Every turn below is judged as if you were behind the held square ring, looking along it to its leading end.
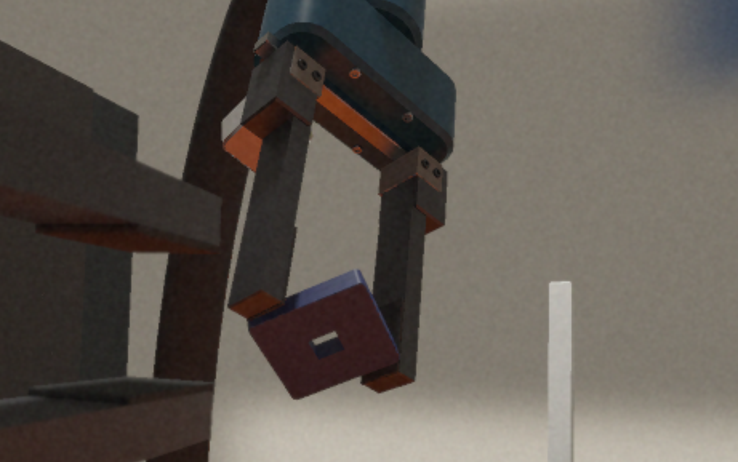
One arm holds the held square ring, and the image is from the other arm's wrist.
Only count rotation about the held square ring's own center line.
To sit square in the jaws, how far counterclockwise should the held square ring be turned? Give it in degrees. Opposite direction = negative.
-25

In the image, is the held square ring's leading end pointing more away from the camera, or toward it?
toward
